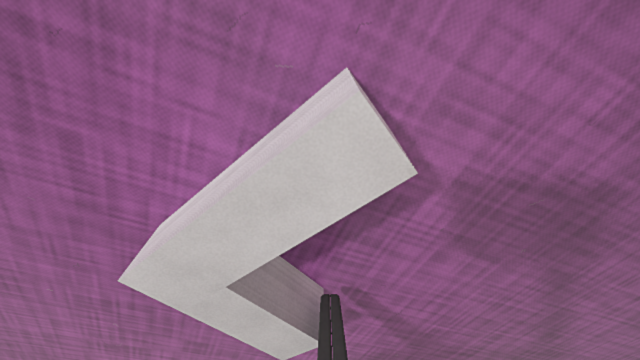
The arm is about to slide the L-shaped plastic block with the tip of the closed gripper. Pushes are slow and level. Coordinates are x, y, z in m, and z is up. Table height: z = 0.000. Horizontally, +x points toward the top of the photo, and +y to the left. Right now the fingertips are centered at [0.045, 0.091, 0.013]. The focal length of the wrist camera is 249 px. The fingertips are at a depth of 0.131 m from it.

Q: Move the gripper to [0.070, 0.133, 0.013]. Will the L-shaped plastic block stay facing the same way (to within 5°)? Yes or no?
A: No

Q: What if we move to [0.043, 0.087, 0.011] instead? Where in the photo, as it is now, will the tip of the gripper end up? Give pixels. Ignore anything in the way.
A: [336, 294]
